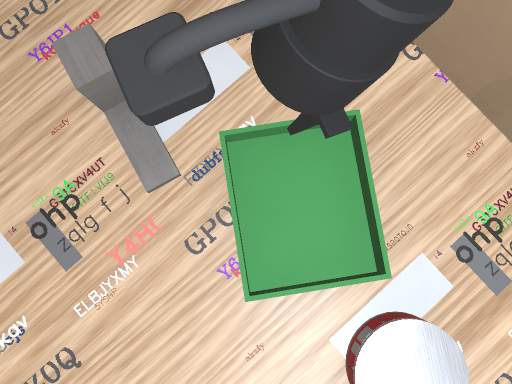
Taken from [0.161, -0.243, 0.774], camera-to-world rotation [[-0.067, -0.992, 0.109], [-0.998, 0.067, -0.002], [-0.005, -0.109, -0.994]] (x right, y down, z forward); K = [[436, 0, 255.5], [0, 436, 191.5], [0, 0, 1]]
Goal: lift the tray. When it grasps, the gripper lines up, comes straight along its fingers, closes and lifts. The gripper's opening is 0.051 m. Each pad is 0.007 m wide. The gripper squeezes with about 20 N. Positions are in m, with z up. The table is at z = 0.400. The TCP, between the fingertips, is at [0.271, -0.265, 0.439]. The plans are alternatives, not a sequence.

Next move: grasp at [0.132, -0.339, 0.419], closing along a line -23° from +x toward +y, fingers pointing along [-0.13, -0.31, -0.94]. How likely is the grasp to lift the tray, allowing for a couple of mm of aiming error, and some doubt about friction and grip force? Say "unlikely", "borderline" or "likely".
unlikely

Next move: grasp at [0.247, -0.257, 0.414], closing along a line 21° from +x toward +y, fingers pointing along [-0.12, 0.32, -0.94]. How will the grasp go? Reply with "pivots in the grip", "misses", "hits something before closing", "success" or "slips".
success

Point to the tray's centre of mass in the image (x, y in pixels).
[301, 205]

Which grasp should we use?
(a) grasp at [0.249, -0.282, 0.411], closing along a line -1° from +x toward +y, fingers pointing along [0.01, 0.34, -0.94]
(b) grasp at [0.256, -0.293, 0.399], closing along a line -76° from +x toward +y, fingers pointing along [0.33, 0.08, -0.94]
(a)

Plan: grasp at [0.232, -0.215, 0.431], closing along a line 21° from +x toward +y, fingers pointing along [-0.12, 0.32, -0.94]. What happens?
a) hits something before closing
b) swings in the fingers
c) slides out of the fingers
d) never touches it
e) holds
d

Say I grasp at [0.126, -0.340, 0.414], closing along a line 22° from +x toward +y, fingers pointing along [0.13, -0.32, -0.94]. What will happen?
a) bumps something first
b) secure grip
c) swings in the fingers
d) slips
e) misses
a
